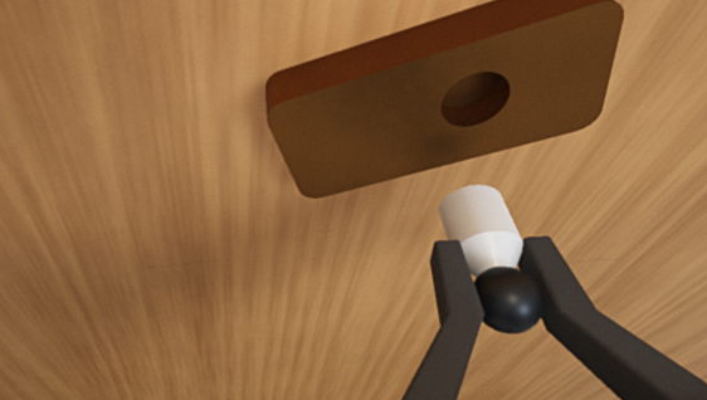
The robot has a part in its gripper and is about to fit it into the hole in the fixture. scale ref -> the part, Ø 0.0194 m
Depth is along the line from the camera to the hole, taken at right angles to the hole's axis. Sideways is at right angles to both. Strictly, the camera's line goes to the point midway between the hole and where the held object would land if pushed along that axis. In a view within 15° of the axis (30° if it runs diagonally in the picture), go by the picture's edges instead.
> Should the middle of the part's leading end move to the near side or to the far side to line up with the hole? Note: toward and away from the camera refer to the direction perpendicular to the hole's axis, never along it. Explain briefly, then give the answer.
Leading end at (469,205), hole at (475,100)
Gap along the axis ≈ 15.9 mm
Pushed straight in, it lands at (452,170)
Its miss has a component of 53.3 px to the far side
Scale that way ≈ 2.11 px/mm
Offset = 53.3 / 2.11 = 25.3 mm
Answer: near side
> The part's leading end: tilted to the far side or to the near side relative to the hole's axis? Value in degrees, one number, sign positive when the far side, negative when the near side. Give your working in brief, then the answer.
If it were straight, the part would be seen about 55° from end-on
It's seen about 52° from end-on
Its tail end leans 55 - 52 = 3° to the near side, so its leading end points to the far side
Answer: +3
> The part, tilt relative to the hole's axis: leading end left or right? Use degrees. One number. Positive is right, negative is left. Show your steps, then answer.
Leading end at (469,205)
30 mm back along its center line: (501,287)
If it were straight, that would be at (508,288)
The difference has a component of 5.3 px left
At about 3.91 px/mm, that's 5.3 / 3.91 = 1.4 mm
Its tail end leans asin(1.4 / 30) = 3° that way, so its leading end points right
Answer: +3
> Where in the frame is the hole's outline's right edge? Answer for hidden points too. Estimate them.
(509,83)
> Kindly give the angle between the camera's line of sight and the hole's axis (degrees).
44
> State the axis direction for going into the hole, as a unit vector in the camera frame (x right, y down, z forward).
[-0.05, -0.71, 0.71]
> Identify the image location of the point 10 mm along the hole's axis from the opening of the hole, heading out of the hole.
(487,121)
